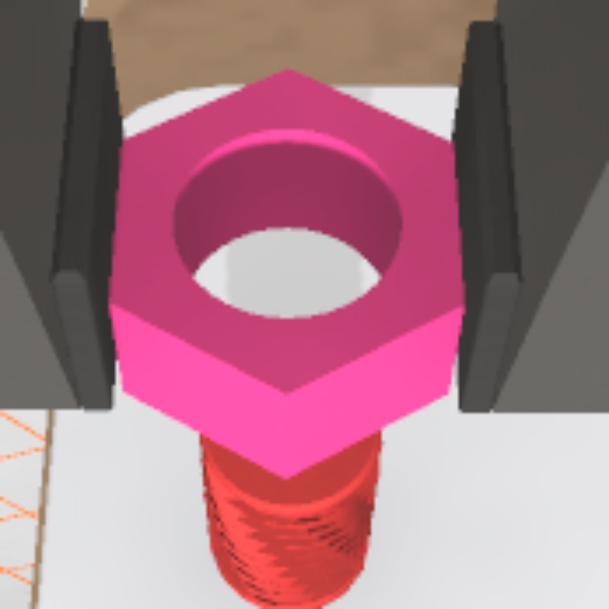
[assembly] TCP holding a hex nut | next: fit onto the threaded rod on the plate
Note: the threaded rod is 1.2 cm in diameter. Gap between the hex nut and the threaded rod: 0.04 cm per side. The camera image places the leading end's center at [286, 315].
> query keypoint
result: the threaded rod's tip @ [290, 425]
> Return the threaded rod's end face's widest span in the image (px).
180 px

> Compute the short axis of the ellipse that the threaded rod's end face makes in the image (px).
164 px

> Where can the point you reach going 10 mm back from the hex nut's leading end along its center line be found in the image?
[287, 221]

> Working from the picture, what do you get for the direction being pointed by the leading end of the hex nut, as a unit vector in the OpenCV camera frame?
[-0.01, 0.59, 0.81]

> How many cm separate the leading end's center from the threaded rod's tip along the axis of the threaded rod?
0.8 cm

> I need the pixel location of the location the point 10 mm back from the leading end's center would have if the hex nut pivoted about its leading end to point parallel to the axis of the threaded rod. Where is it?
[287, 229]

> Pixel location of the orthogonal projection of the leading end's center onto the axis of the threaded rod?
[291, 370]

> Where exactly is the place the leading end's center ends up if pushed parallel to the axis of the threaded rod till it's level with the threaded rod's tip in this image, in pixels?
[286, 372]

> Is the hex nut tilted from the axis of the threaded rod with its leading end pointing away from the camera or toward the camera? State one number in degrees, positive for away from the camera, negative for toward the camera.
-3

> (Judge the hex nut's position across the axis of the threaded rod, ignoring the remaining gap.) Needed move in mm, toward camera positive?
4 mm

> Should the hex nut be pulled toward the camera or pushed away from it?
pulled

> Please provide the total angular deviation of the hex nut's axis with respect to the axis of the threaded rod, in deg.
3°
